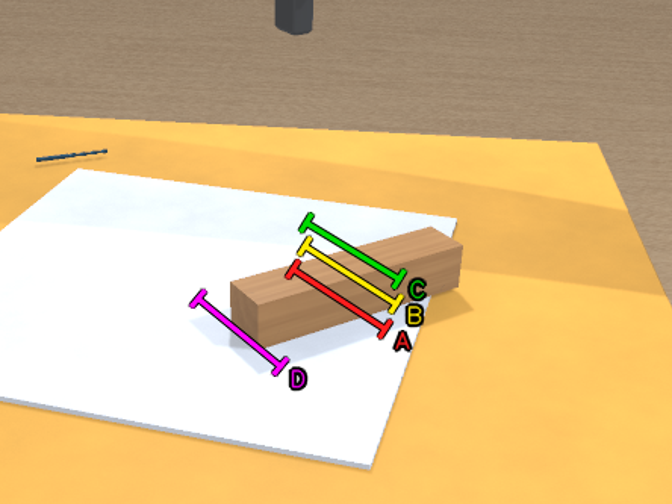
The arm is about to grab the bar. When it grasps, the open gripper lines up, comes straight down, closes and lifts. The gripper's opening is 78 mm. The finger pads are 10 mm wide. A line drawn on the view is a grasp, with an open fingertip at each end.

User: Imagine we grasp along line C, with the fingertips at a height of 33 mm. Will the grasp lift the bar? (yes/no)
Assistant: no
